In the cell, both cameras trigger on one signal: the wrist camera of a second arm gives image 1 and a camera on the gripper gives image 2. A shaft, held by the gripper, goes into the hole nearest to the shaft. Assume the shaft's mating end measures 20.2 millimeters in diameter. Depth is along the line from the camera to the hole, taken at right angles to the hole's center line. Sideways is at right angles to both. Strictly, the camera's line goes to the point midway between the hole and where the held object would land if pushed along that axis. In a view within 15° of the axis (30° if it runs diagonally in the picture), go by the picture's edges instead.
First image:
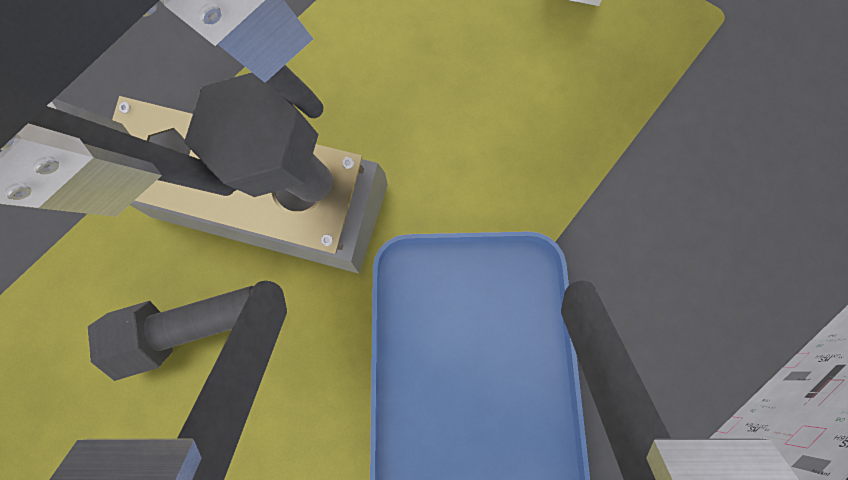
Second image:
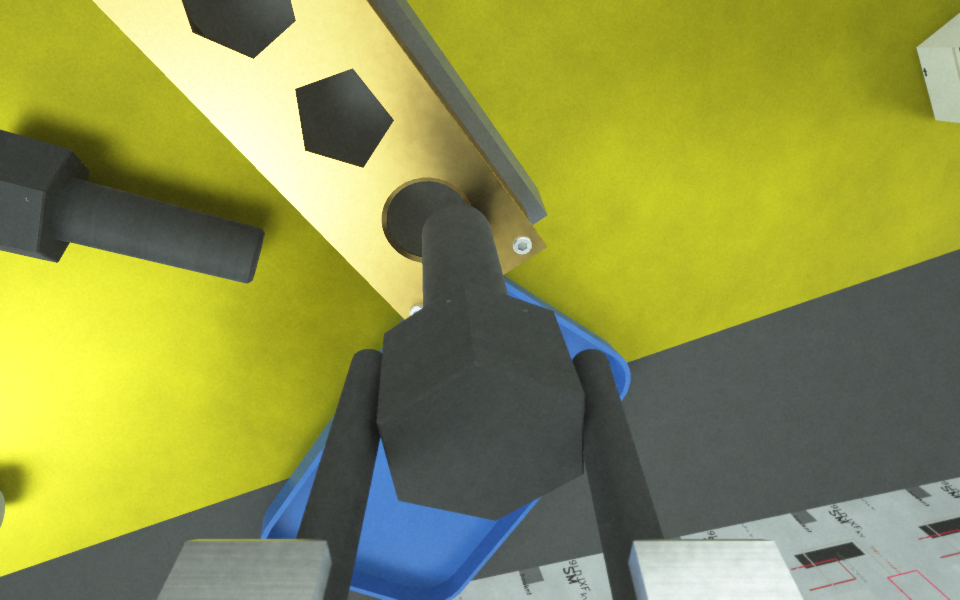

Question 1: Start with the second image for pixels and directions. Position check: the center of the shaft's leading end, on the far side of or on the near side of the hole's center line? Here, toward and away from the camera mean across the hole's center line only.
Far side
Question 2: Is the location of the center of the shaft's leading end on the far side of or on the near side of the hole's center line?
Far side
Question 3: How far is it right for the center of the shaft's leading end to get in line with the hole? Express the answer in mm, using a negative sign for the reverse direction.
-8.2
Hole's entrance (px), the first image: (297, 187)
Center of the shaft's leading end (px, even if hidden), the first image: (313, 182)
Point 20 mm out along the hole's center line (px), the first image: (281, 179)
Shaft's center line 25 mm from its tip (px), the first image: (297, 170)
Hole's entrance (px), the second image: (428, 222)
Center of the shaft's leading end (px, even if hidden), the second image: (456, 234)
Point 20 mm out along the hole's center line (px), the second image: (426, 254)
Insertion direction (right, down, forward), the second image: [-0.05, -0.53, 0.84]
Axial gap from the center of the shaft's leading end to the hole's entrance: 0.6 mm
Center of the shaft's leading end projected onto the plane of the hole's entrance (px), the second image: (456, 233)
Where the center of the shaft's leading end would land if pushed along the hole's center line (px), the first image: (313, 182)
